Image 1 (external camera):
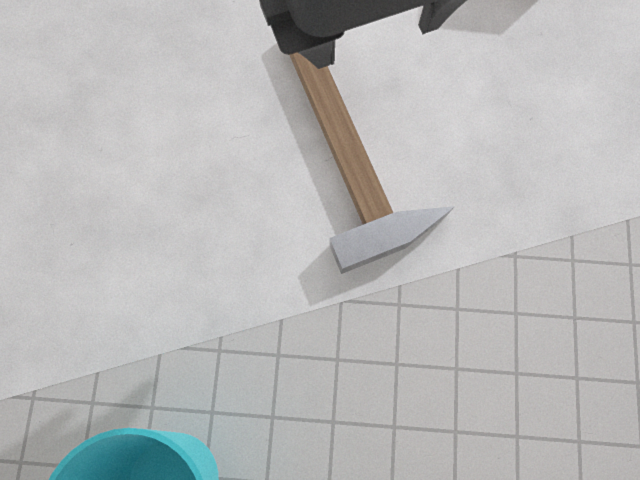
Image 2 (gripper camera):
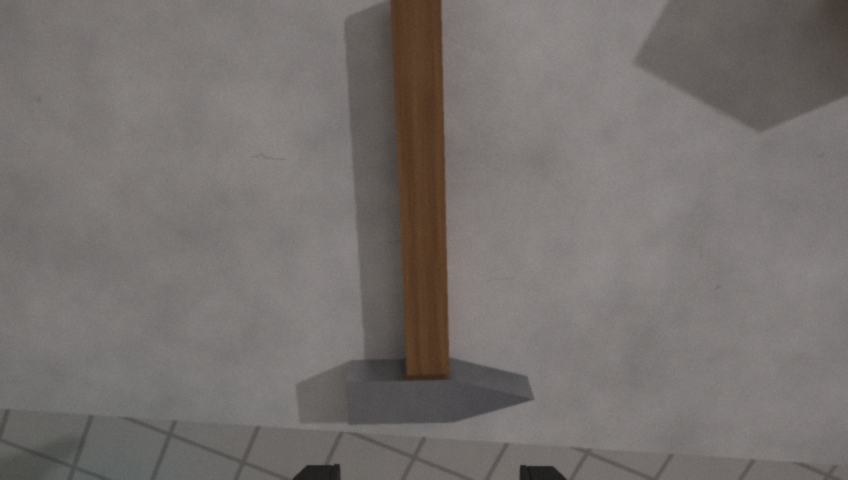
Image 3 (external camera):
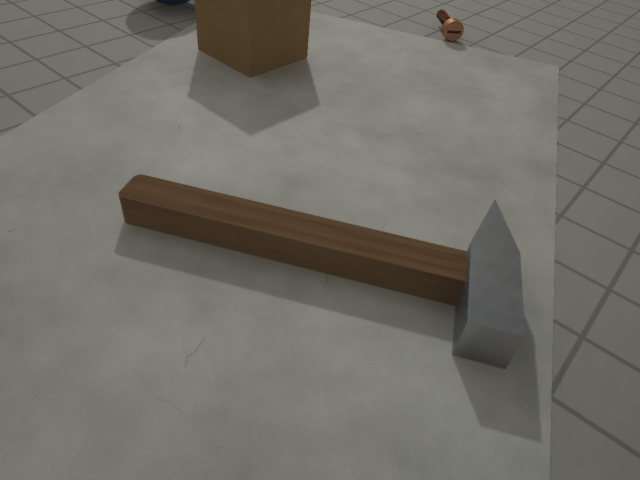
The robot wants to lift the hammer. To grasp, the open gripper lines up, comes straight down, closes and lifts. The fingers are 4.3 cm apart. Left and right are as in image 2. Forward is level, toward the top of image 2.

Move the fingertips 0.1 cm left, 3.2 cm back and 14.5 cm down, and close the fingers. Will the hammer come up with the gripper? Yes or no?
Yes

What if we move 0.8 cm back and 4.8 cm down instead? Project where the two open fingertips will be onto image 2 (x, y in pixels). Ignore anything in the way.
(362, 398) and (497, 398)

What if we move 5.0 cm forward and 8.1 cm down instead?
(367, 199) and (493, 199)

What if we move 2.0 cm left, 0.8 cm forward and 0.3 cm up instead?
(250, 449) and (434, 450)

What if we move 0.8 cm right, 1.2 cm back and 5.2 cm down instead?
(387, 404) and (519, 404)

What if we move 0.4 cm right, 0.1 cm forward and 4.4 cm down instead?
(373, 379) and (513, 379)
